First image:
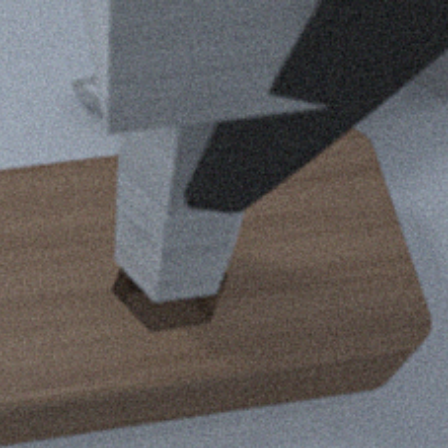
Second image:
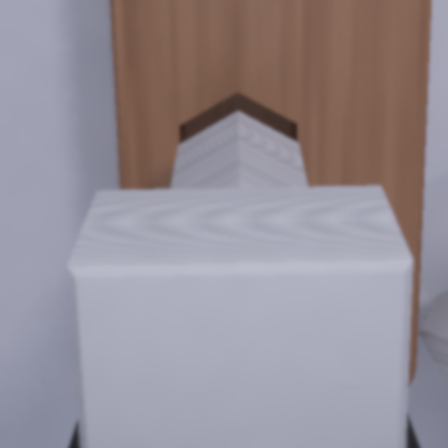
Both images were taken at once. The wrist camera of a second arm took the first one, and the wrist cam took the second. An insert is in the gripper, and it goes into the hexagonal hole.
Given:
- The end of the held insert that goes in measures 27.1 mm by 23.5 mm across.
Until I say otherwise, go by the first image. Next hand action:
It's lined up and straight, so guide it straight in.
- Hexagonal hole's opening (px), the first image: (170, 282)
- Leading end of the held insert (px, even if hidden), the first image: (174, 254)
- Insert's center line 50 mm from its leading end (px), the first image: (207, 63)
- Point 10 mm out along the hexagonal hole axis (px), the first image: (174, 257)
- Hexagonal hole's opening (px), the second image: (238, 157)
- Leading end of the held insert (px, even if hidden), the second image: (239, 175)
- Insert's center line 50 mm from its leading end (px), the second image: (240, 288)
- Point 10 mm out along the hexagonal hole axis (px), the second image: (239, 173)
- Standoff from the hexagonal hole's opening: 11.3 mm
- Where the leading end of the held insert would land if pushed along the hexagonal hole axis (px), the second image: (238, 157)
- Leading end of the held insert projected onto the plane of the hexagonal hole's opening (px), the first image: (170, 282)
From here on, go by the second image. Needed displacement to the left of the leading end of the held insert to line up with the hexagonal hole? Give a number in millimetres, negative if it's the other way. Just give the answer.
0.0
